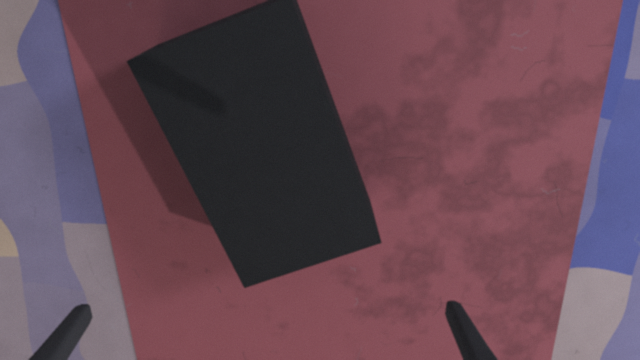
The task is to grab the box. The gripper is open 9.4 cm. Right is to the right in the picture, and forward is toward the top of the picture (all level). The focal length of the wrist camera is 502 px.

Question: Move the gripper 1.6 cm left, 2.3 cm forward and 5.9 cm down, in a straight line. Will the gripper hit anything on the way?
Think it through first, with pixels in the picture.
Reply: Path of the gripper's tip: (270, 309) to (233, 153)
Height above the table: 11.0 cm to 5.1 cm
Nothing is in the way.
Answer: No

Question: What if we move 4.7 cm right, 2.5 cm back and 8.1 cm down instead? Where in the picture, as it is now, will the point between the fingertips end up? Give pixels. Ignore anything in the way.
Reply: (392, 238)

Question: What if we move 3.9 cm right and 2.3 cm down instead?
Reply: (402, 260)

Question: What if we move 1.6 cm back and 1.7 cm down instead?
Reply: (275, 318)

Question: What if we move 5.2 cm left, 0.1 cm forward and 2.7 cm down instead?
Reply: (107, 254)
